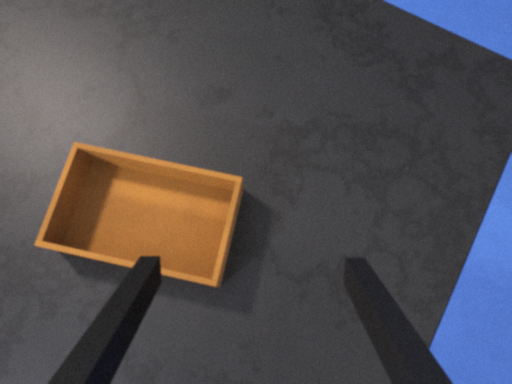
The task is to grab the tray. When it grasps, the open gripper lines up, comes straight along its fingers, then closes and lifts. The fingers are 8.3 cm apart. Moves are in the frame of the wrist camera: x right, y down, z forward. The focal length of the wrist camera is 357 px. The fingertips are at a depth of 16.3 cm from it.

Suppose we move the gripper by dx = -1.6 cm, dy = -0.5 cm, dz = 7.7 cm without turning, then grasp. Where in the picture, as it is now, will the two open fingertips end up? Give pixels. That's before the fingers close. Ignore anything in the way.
(167, 236) and (291, 237)

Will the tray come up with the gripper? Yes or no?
No
